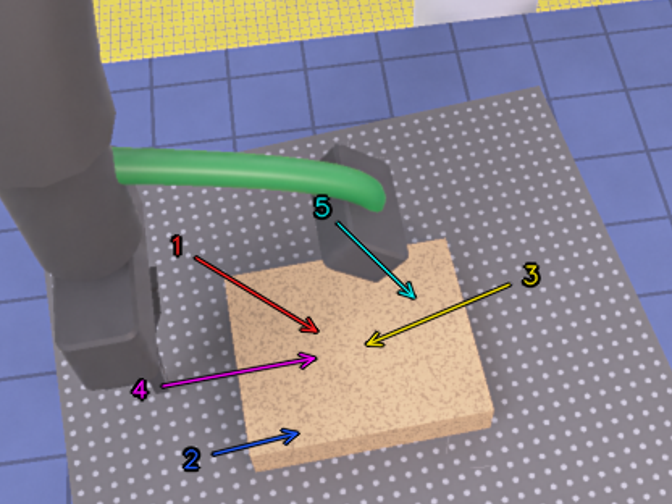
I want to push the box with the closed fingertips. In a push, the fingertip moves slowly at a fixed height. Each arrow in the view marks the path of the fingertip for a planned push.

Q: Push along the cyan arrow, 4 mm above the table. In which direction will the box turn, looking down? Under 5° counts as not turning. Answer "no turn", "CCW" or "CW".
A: CW
